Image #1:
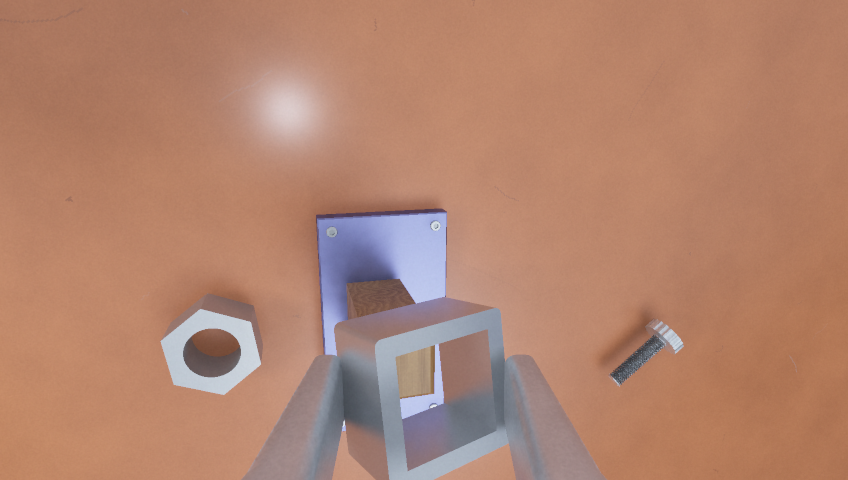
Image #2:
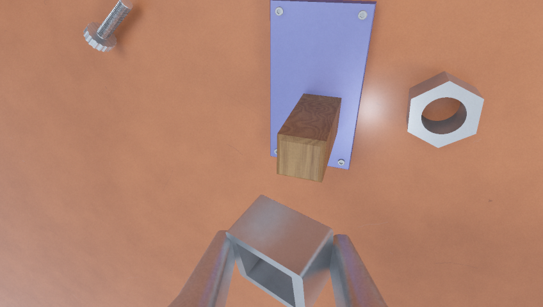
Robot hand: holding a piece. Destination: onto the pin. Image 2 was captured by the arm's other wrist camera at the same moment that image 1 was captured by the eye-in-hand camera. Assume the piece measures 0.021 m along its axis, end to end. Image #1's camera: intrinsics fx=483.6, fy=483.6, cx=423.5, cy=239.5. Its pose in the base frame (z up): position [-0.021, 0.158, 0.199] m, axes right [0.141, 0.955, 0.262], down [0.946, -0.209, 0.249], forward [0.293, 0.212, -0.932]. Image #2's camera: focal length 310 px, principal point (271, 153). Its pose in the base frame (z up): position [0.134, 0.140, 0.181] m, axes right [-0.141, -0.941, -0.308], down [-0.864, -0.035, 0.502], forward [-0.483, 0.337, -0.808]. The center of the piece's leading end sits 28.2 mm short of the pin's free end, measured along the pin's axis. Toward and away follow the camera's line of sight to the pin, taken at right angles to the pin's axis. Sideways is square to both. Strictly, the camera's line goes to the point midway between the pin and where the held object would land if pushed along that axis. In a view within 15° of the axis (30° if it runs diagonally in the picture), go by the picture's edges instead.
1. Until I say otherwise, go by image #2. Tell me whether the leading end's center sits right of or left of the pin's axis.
right

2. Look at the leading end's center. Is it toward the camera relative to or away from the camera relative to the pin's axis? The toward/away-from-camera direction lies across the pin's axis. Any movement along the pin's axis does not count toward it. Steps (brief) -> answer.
Image #2: leading end at (296, 234), pin at (299, 160)
Image #1: leading end at (400, 371), pin at (402, 371)
Let g be the gap along the axis, d the offset away from image #2's camera, and s the offset to the right in image #2
s ≈ 10.5 mm
In image #2 it looks 27.5 mm out along the axis: 0.57 g + 0.82 d - 0.05 s = 27.5
In image #1 it looks 0.0 mm out along the axis: 0.54 g - 0.7 d - 0.47 s = 0.0
Solving: g = 28.1 mm, d = 14.6 mm
=> away

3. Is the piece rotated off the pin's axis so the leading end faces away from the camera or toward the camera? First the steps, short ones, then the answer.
If it were straight, the piece would be seen about 47° from end-on
It's seen about 63° from end-on
Its rear end leans 63 - 47 = 16° away from the camera, so its leading end points toward the camera
=> toward

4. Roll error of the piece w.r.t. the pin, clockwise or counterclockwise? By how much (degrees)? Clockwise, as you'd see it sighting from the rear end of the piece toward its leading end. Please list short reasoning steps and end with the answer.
Across its leading end, its midline runs from (264, 217) to (332, 253)
Matched to the pin, that would run from (264, 217) to (332, 254)
So it's rolled about 1° counterclockwise
=> counterclockwise, 1°

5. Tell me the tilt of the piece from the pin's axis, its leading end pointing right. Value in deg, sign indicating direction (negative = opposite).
+15

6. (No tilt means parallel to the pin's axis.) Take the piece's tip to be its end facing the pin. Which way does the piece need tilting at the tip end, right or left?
Left
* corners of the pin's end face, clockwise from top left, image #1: (373, 348), (430, 341), (430, 392), (374, 401)
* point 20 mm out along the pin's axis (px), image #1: (418, 407)
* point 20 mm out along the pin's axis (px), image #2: (287, 186)
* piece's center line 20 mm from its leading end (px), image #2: (267, 274)
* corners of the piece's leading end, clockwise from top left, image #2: (259, 192), (334, 228), (332, 274), (269, 239)
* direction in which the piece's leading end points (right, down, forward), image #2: [0.58, -0.58, 0.57]
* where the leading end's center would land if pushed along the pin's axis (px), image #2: (311, 192)
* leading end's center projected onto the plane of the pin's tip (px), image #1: (380, 325)

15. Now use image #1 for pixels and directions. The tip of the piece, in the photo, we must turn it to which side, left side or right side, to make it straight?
right

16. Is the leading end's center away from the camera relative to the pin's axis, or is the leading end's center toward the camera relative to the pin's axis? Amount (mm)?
toward, 17.9 mm

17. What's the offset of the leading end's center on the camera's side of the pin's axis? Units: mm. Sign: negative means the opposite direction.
+17.9
